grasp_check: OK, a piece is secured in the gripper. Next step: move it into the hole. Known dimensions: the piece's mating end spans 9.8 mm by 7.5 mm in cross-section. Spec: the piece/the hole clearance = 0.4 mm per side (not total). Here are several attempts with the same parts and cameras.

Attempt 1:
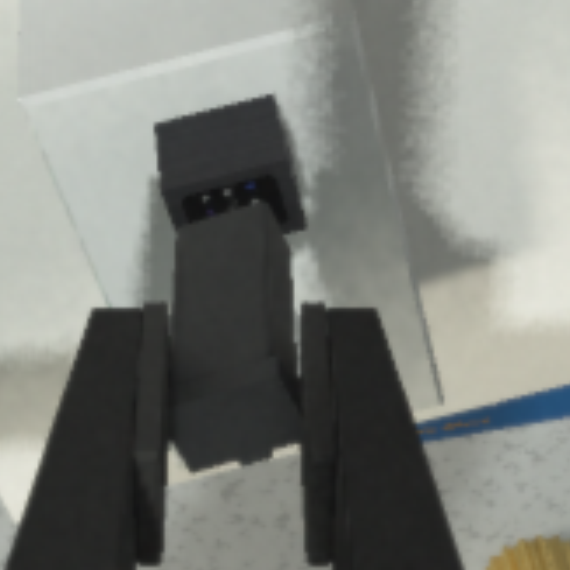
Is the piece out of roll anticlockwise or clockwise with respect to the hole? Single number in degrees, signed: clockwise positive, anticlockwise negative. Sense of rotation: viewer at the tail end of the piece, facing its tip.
-9

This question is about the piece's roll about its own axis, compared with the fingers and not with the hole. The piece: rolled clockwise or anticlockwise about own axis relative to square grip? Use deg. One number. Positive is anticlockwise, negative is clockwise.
22

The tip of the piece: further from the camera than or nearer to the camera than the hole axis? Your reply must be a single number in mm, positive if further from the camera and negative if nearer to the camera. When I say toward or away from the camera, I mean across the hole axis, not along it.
-6.6
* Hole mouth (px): [235, 210]
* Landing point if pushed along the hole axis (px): [223, 169]

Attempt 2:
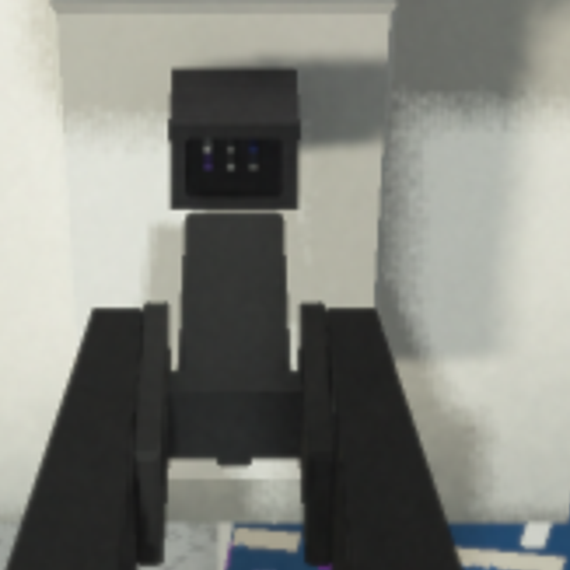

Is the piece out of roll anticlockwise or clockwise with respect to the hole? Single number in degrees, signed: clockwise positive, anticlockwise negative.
0

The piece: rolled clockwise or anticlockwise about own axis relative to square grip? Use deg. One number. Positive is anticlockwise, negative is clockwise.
0

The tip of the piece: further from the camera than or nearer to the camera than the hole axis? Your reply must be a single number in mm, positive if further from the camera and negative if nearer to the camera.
-0.1
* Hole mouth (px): [234, 168]
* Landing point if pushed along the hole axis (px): [234, 167]

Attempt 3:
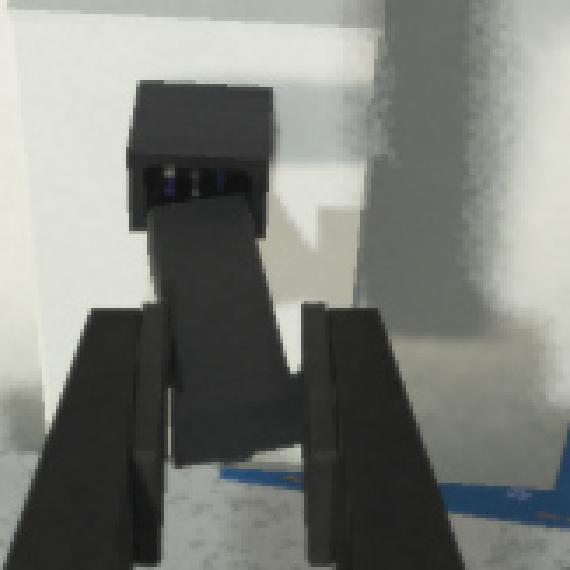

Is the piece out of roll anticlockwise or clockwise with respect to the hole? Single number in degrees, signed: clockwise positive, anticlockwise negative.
1

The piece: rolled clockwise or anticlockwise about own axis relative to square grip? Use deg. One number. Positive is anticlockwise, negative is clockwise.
-2

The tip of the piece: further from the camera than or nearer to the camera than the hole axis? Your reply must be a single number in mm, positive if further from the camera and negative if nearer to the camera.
2.0
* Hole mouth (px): [197, 196]
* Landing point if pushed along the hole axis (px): [197, 210]

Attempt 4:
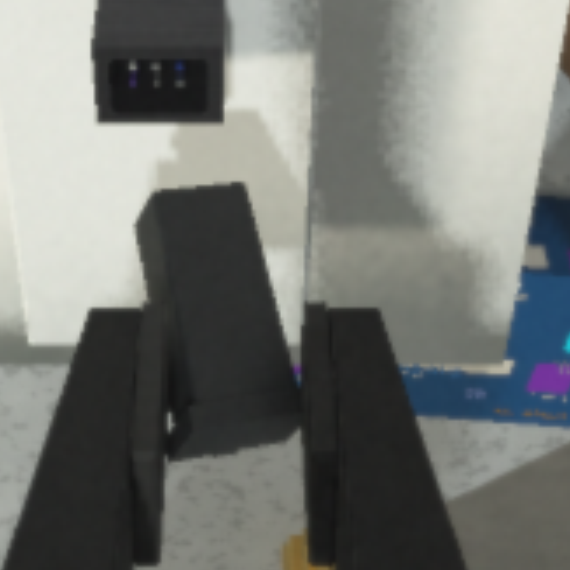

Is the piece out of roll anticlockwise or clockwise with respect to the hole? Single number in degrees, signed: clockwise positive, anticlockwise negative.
16

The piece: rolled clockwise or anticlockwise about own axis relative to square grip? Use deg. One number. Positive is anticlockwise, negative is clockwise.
-17

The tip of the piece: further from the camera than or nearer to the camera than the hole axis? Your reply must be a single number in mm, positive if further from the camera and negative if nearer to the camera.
0.0
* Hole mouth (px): [159, 86]
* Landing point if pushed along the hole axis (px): [193, 88]
